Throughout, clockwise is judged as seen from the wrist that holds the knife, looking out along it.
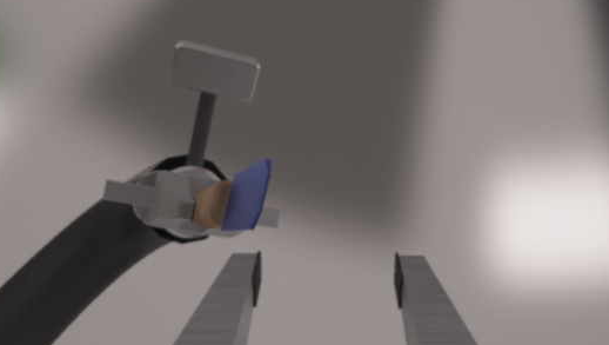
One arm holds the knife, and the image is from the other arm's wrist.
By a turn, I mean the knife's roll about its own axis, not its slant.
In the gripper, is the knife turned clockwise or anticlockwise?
anticlockwise

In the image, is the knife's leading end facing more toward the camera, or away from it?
toward

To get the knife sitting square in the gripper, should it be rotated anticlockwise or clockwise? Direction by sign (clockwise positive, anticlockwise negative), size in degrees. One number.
4
